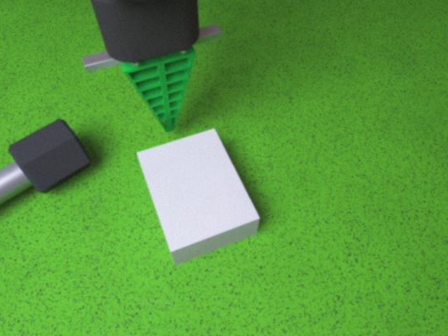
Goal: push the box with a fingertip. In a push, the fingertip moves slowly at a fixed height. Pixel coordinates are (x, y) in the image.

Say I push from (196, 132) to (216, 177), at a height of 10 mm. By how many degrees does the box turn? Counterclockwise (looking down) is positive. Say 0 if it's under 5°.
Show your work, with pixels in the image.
In the image, it goes mostly down.
The center of mass is at (195, 192).
The push's line passes right of the center of mass.
Pushing down, right of the center of mass, turns it clockwise.
Answer: -15
